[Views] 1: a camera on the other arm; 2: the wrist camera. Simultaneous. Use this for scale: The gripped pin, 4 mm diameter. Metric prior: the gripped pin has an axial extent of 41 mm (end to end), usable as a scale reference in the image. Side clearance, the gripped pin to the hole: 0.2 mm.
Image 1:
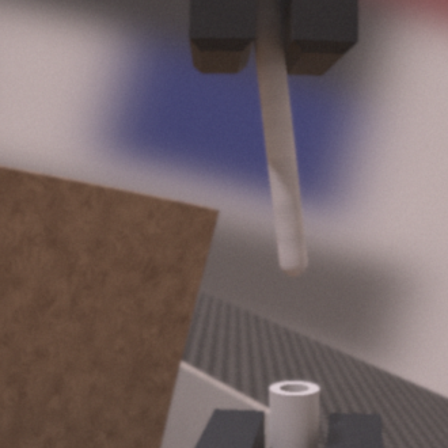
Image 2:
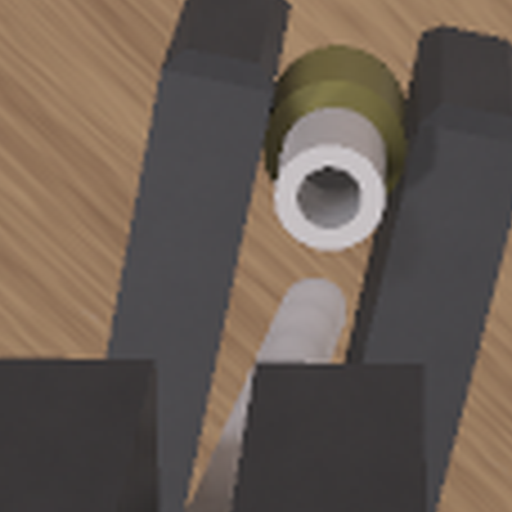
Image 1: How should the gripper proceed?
Tilt the gripped pin's tail end 7.0° right and 3.6° away from the camera, pivoting on its tip. Move the gripped pin 1.0 mm away from the camera. Then guide it straight in.
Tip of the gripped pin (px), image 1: x=295, y=275
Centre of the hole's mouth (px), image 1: x=294, y=388
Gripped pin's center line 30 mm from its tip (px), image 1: x=271, y=67
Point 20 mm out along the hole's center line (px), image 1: x=295, y=255
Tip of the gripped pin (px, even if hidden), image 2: x=319, y=297
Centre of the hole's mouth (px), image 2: x=329, y=197
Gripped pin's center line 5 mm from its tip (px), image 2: x=305, y=330
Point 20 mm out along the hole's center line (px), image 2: x=319, y=299
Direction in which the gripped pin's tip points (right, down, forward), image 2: [0.18, -0.31, 0.93]
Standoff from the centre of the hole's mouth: 17.1 mm
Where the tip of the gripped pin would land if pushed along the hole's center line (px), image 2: x=327, y=211
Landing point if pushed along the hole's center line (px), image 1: x=294, y=389
